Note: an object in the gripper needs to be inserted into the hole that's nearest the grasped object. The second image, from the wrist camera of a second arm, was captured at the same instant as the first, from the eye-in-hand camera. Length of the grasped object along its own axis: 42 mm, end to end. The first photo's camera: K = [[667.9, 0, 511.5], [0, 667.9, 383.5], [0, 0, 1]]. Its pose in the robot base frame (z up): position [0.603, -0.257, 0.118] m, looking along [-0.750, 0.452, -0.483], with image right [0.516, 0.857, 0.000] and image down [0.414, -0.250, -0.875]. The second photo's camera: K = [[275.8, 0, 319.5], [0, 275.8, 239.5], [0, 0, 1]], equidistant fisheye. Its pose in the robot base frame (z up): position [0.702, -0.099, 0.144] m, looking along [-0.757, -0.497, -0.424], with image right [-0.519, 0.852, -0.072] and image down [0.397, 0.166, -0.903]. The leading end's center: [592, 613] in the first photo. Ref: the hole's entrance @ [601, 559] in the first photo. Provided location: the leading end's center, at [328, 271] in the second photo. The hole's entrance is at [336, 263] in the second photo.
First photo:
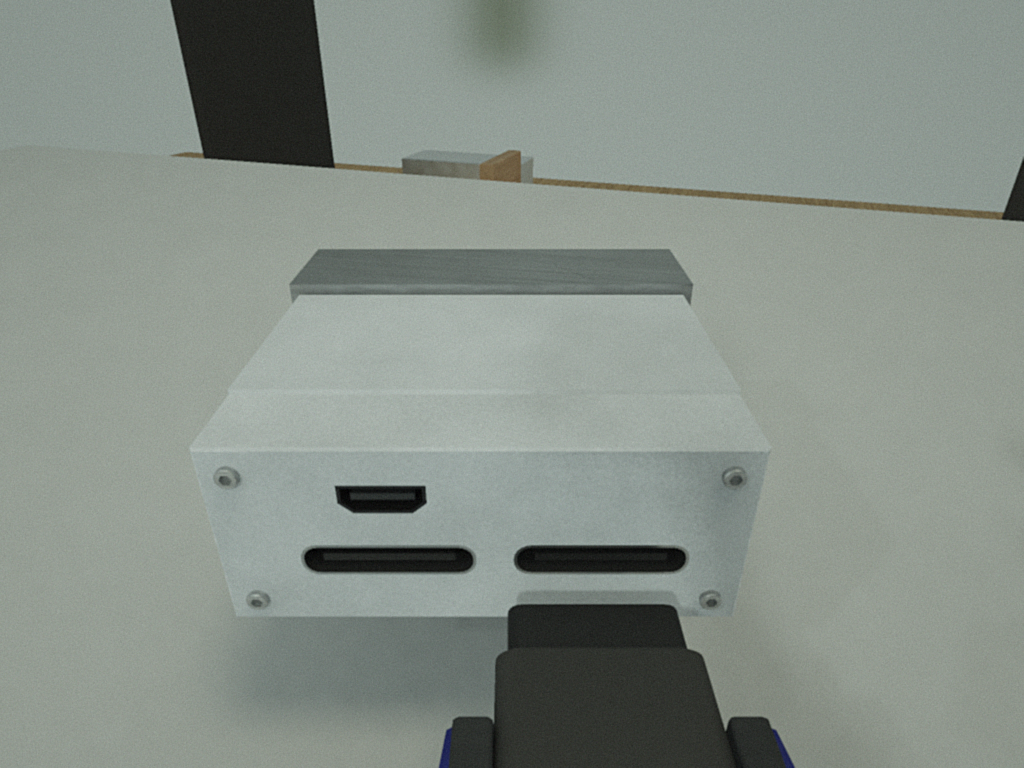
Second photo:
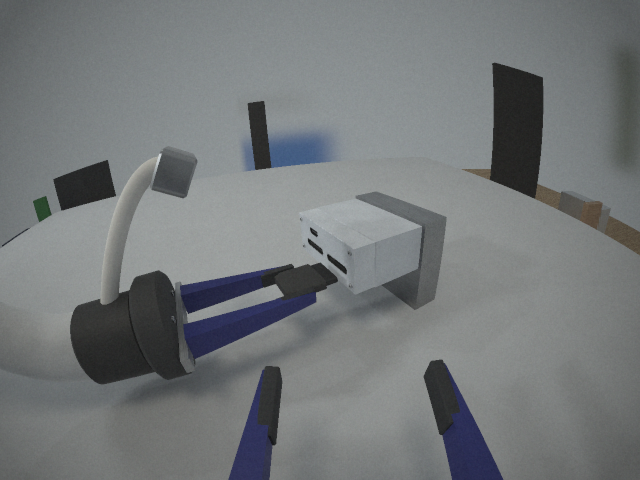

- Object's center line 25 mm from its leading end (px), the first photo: [610, 747]
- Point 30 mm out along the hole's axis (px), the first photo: [625, 708]
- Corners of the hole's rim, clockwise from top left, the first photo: [517, 547], [687, 547], [683, 572], [517, 572]
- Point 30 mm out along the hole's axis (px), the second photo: [303, 274]
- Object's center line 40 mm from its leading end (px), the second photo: [283, 287]
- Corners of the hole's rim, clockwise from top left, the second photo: [327, 253], [346, 268], [346, 275], [327, 259]
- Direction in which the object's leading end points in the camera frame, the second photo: [0.88, -0.25, 0.39]
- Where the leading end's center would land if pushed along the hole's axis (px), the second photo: [335, 269]
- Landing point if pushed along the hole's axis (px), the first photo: [588, 585]
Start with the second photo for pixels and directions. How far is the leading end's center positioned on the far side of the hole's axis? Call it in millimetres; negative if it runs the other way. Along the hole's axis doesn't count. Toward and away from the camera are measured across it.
5
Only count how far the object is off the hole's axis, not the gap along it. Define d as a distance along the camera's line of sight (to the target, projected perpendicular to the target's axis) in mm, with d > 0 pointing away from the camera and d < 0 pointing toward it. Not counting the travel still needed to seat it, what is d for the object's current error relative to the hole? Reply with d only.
5
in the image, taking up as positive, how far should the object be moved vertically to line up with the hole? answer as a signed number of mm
+4 mm
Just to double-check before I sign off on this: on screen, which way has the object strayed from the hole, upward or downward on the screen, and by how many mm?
Downward, 4 mm
